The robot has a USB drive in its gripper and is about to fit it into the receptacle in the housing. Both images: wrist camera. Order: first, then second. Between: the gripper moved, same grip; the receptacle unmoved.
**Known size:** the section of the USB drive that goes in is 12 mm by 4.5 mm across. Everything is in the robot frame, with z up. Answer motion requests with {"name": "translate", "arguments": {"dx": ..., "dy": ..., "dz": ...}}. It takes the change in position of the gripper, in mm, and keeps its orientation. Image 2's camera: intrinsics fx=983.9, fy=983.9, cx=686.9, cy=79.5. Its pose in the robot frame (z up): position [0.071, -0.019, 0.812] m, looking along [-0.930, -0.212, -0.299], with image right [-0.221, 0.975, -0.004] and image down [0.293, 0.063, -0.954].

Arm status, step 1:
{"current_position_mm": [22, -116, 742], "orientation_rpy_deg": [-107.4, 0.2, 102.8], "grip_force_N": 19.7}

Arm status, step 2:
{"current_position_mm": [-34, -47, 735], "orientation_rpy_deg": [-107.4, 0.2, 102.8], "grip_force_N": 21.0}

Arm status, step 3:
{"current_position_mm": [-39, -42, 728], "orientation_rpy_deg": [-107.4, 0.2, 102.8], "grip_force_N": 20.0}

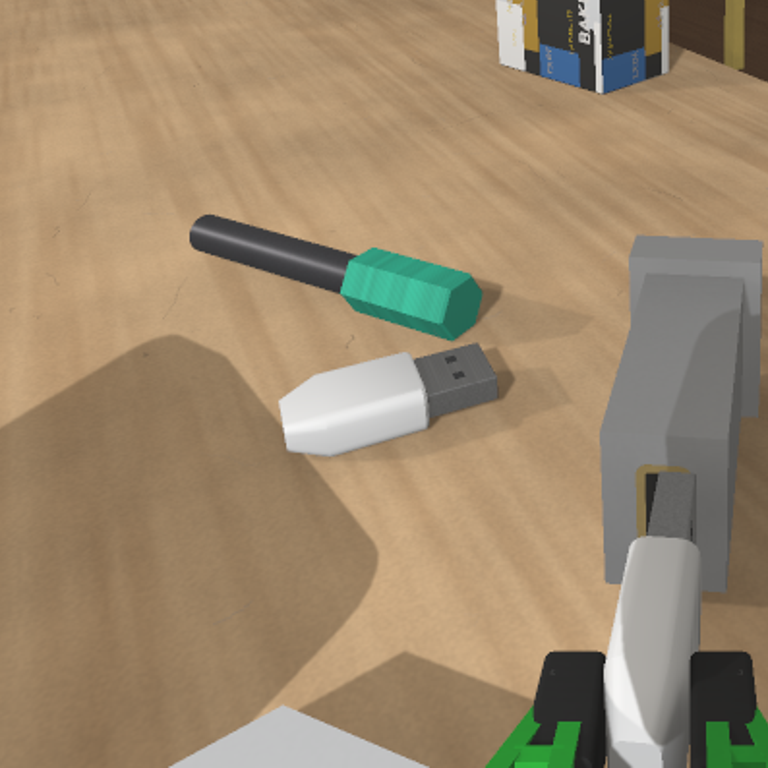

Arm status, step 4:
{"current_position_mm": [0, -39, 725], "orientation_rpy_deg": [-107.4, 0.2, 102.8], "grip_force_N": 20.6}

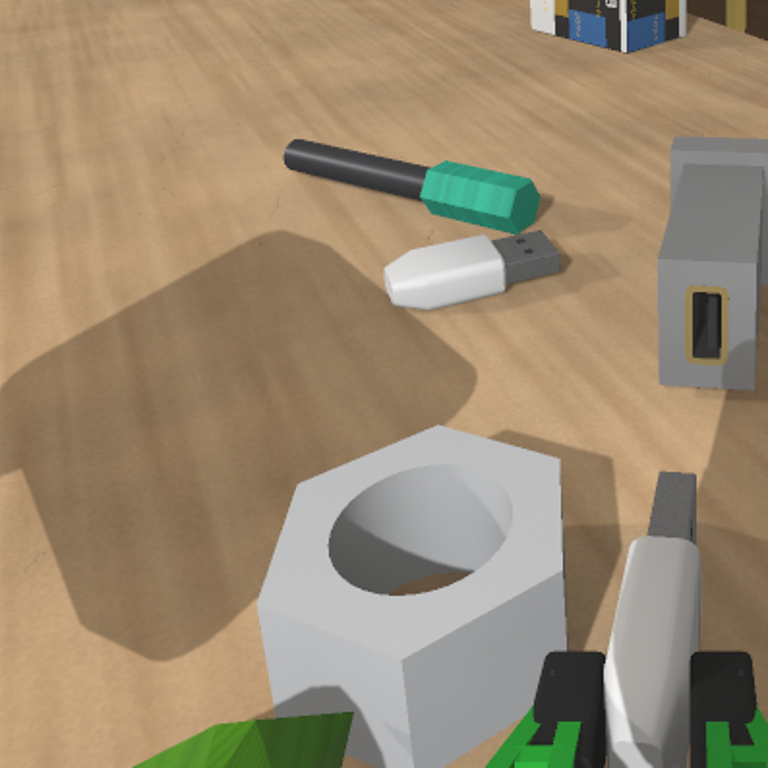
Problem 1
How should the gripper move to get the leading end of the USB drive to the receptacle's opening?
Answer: {"name": "translate", "arguments": {"dx": -42, "dy": -5, "dz": 0}}
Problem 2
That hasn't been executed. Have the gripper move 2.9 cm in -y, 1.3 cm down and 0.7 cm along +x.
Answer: {"name": "translate", "arguments": {"dx": 7, "dy": -29, "dz": -13}}
